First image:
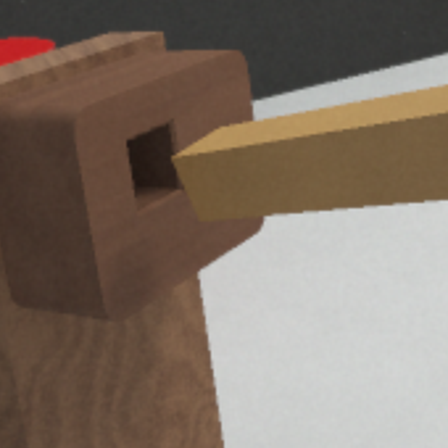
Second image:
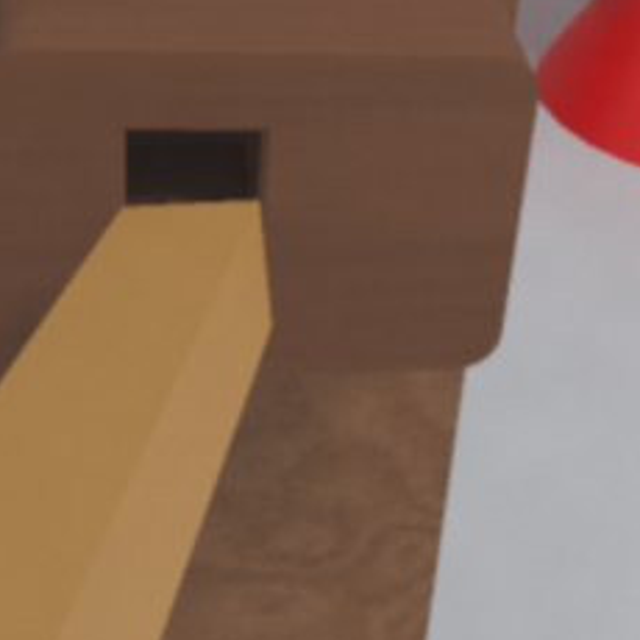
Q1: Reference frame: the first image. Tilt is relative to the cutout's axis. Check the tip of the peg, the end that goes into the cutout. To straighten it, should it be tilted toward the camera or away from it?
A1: Toward the camera
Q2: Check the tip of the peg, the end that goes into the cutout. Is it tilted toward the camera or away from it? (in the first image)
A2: Away from it
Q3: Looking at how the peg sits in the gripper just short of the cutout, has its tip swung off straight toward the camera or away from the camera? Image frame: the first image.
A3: Its tip has swung 17° away from the camera.
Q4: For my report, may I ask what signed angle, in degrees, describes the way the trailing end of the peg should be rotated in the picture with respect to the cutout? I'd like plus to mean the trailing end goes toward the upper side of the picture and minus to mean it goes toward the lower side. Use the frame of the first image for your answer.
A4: -7°
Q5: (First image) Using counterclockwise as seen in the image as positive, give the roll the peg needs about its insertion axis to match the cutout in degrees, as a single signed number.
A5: -9
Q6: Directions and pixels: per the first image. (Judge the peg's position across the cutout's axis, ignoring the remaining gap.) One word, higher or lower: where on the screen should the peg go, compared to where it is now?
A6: higher
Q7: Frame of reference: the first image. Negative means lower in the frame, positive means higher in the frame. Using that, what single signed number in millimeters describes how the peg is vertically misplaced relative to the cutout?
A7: -0.8 mm
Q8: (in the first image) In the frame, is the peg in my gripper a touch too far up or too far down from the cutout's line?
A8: down
